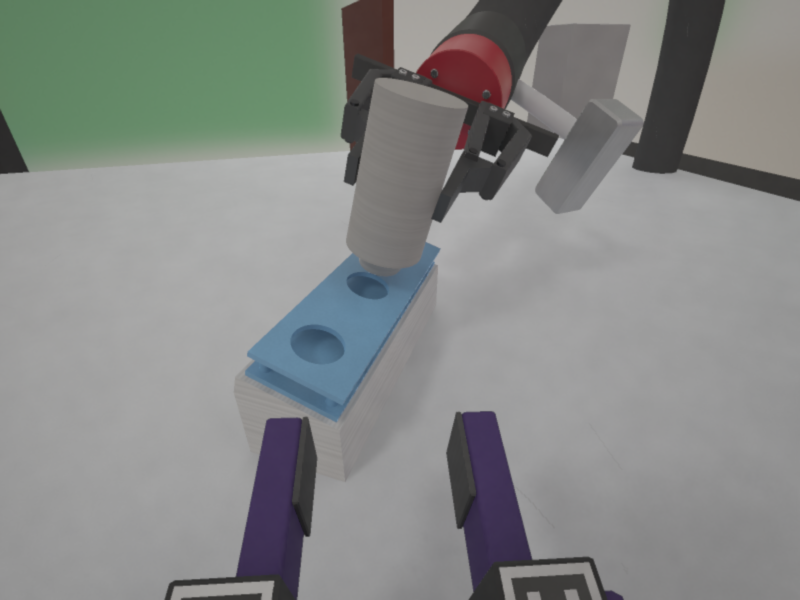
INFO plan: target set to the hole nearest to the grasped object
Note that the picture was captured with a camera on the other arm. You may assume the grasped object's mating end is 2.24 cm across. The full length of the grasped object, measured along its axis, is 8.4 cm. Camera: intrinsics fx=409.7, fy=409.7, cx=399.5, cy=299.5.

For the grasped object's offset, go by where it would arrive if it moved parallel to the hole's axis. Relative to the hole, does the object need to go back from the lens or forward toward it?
Forward toward the lens, 10 mm.

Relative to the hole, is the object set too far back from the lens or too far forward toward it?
Too far back from the lens, 10 mm.

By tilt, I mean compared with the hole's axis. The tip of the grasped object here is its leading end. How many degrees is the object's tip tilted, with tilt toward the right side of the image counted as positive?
4°

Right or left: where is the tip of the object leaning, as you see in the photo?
right

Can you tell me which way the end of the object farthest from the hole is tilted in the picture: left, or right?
Left

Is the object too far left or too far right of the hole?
right

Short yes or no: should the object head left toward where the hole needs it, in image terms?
Yes

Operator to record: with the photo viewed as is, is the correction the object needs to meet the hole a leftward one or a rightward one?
Leftward
